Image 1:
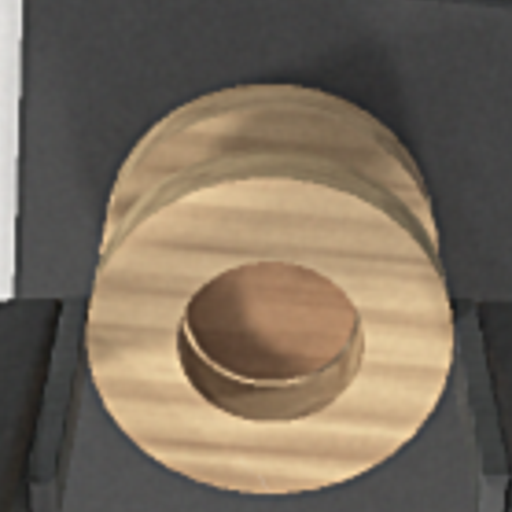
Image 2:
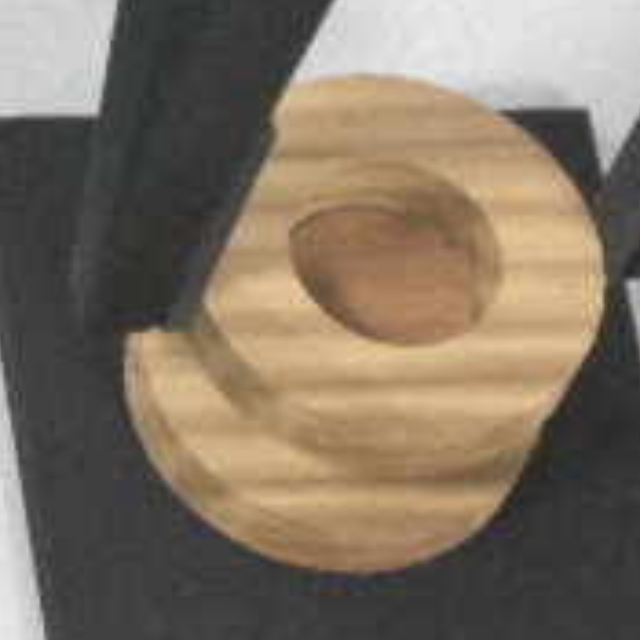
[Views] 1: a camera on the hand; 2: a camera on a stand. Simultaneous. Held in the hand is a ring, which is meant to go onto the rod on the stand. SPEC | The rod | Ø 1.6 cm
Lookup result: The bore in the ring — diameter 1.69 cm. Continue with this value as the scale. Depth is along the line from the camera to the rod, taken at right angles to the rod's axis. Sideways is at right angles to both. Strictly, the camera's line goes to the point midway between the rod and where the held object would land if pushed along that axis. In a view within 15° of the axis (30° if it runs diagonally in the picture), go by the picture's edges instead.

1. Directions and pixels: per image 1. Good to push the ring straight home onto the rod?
Yes. It's lined up and straight, so guide it straight on.
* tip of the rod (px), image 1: (270, 309)
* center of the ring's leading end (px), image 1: (271, 309)
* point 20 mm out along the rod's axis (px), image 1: (270, 427)
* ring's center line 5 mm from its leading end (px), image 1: (271, 336)
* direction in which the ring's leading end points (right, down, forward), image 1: [-0.05, -0.50, 0.86]
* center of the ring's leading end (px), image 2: (374, 294)
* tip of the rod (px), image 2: (373, 297)
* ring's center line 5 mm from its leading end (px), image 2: (391, 262)
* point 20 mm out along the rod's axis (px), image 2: (441, 164)
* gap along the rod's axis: 0 mm
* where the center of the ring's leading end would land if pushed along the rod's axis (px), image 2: (374, 296)
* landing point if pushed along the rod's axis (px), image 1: (271, 308)
